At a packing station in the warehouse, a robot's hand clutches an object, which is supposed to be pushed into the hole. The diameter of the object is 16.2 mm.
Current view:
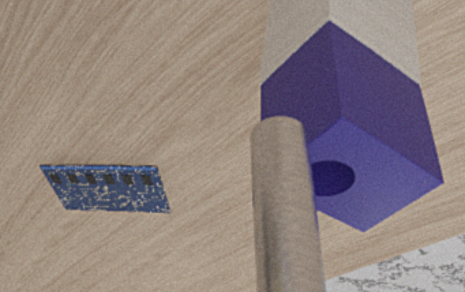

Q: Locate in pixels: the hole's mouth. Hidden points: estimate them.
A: (326, 179)
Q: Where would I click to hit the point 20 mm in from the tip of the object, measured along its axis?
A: (282, 188)
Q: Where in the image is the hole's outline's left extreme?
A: (297, 180)
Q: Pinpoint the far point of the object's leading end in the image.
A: (280, 150)
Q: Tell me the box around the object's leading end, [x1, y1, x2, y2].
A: [253, 116, 303, 150]
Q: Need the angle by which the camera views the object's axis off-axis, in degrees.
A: 46°
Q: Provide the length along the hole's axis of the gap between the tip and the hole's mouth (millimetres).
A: 4.7 mm
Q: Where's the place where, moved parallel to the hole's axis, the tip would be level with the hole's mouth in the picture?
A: (278, 122)
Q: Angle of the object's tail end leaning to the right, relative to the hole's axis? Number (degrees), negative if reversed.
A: 2
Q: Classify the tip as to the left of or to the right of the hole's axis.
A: Left
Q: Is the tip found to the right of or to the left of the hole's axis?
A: Left
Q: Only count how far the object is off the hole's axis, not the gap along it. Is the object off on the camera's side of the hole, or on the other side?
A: the camera's side
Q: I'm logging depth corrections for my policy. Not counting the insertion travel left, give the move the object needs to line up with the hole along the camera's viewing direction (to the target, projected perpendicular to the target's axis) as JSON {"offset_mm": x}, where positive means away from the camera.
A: {"offset_mm": 27.2}
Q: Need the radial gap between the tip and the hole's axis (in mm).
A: 30.5 mm
